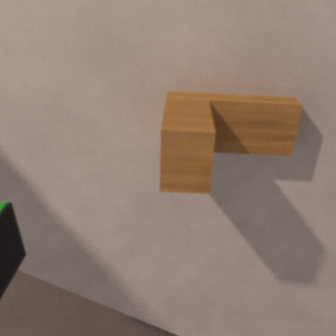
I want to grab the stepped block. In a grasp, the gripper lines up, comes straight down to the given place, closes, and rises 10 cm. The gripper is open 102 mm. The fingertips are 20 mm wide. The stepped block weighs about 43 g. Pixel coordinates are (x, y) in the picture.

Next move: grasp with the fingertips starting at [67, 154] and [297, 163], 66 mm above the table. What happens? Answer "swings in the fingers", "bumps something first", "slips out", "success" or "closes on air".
closes on air
